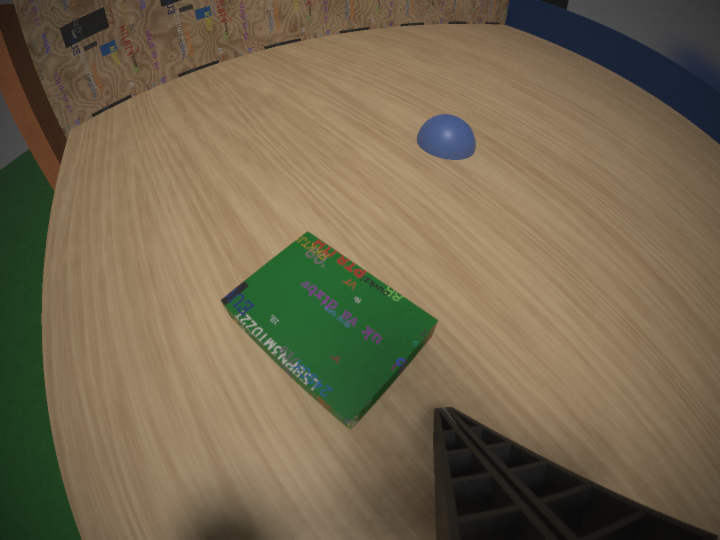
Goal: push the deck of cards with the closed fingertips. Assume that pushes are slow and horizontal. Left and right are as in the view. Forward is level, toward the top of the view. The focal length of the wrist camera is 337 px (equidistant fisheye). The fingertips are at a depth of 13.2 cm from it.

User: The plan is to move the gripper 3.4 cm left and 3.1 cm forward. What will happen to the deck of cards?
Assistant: It slides along with almost no turn.

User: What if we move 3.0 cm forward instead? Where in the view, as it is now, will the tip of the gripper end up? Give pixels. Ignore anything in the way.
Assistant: (436, 361)
